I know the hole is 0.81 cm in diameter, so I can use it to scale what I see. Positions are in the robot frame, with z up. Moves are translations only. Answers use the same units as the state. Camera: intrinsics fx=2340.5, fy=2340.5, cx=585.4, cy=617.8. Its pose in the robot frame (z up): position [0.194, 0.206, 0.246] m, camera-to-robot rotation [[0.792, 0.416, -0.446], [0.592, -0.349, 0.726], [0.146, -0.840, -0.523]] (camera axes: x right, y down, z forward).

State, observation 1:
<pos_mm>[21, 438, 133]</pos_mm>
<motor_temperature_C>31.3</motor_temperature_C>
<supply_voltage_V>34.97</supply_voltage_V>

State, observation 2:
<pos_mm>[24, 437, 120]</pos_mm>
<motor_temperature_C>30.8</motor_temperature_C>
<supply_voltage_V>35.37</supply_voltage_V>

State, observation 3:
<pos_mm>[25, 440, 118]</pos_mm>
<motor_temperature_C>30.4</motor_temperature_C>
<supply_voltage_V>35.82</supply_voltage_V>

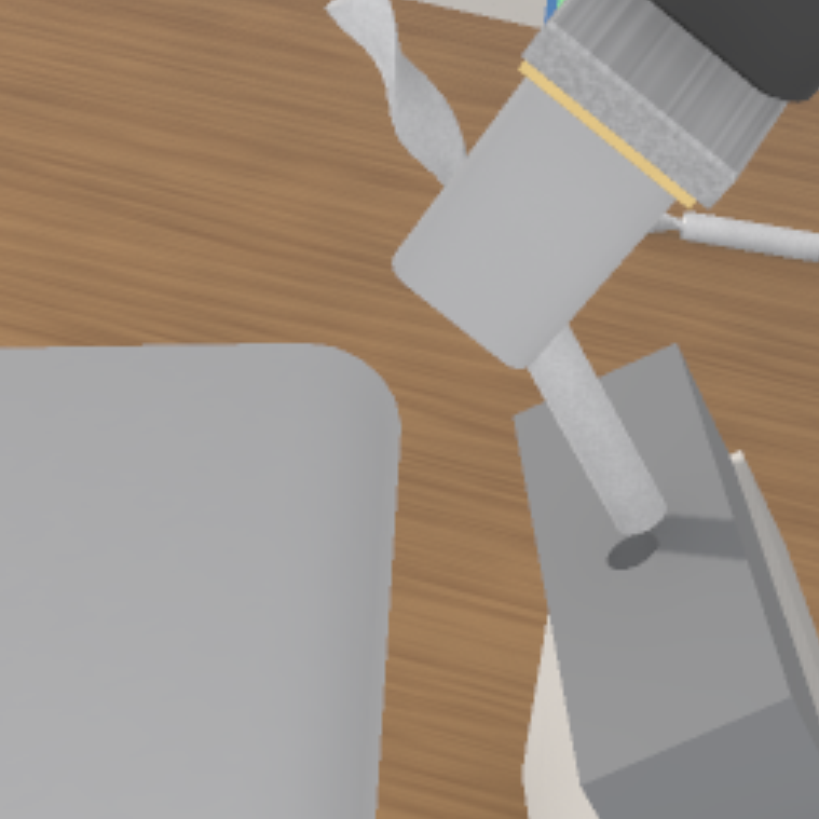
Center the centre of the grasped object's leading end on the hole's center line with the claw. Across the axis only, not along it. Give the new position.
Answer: [25, 436, 116]
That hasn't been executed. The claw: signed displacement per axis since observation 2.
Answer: [1, 3, -2]
